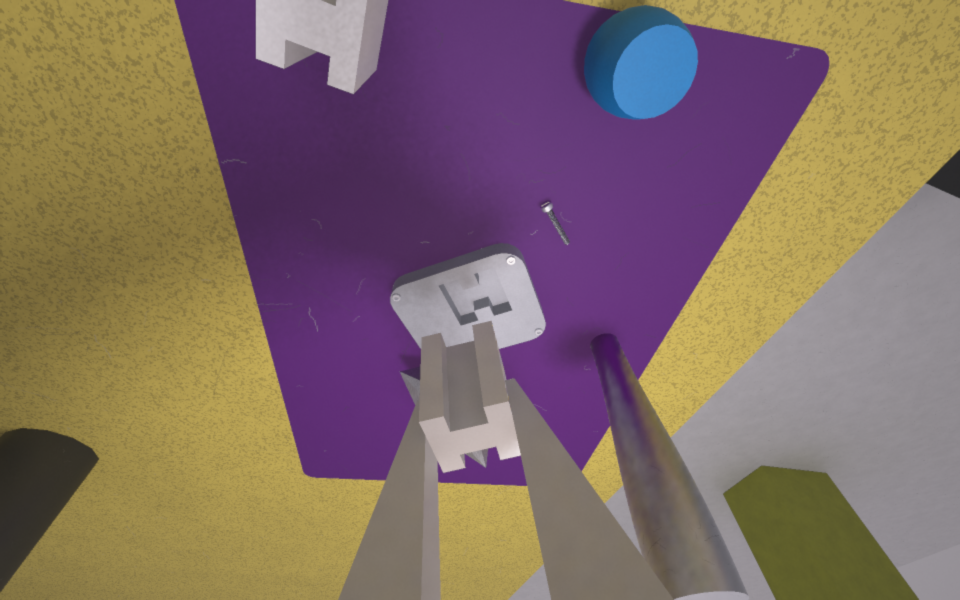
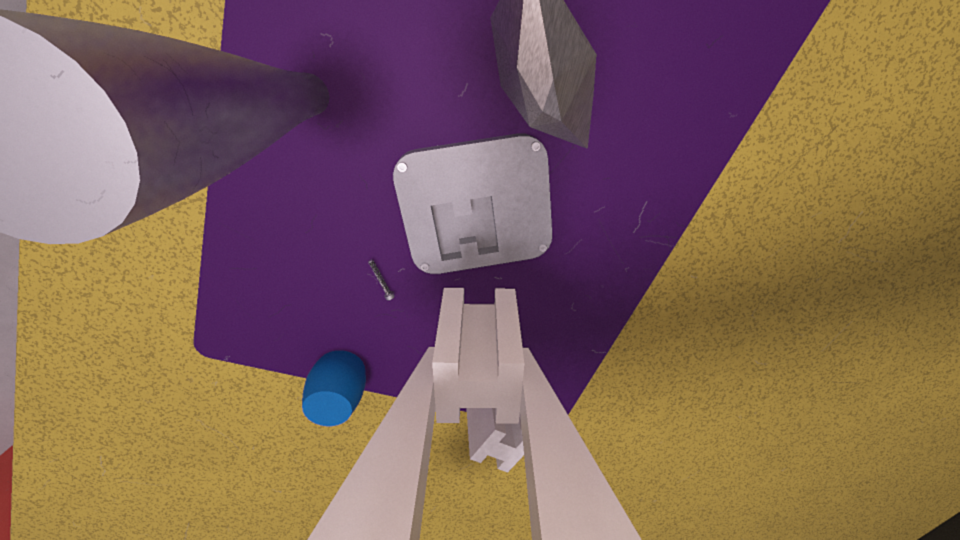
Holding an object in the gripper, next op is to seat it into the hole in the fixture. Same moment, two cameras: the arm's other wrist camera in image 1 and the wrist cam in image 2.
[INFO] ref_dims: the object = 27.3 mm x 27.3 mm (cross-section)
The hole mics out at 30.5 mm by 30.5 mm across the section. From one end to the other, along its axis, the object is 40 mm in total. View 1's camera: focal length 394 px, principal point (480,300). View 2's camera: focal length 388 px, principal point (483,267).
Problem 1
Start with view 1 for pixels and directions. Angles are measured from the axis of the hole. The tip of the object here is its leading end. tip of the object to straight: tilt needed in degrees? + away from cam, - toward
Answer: -5°
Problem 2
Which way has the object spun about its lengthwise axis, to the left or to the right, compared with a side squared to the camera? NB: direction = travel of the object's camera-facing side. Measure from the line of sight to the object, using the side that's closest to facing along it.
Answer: Left
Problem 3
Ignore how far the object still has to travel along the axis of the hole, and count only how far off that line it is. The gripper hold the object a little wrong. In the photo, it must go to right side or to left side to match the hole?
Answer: Right side
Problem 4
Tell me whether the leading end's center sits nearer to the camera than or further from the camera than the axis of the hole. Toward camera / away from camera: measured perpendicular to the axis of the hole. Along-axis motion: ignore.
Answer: Nearer
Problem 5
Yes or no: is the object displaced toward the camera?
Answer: Yes
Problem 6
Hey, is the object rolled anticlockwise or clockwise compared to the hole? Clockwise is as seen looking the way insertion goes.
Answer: Clockwise
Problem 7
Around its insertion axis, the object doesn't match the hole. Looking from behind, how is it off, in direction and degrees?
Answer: Clockwise by 8°
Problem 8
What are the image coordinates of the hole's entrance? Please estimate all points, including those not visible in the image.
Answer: (476,298)
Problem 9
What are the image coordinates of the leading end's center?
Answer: (464,354)
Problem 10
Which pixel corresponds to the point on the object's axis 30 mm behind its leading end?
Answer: (471,414)
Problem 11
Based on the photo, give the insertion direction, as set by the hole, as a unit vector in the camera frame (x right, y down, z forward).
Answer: [-0.03, -0.63, 0.77]
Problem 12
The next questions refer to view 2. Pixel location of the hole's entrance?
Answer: (465,229)
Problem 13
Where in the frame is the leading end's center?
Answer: (479,316)
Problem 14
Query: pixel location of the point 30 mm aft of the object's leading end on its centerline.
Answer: (478,372)
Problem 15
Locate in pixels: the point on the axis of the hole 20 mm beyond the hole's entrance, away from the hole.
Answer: (468,245)
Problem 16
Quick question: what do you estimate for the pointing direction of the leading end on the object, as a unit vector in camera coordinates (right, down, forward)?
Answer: [0.00, -0.51, 0.86]
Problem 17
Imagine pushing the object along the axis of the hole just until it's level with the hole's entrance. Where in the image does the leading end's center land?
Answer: (470,258)
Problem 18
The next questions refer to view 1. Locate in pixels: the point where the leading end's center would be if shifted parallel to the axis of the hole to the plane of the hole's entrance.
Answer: (464,274)
